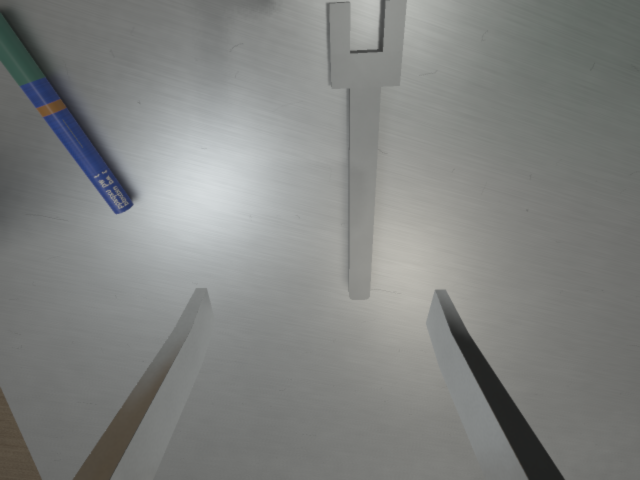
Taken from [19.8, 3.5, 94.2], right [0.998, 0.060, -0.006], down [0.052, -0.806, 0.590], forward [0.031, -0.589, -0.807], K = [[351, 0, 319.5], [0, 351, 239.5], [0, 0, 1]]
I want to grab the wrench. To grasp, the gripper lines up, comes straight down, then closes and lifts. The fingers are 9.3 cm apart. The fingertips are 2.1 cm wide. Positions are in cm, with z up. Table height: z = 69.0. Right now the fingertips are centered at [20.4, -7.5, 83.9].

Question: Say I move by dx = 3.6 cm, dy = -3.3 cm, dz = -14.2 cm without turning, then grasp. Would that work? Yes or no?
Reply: Yes

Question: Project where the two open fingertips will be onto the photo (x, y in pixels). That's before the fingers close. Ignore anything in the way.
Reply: [305, 206] and [420, 207]

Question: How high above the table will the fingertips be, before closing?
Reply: 0.7 cm

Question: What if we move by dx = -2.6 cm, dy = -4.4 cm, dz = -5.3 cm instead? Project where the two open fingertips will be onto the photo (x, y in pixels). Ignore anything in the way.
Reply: [199, 289] and [349, 290]

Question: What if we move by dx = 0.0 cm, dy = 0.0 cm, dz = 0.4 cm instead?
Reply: [208, 313] and [432, 315]

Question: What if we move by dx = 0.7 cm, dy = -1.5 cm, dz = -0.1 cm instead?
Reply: [231, 328] and [436, 329]
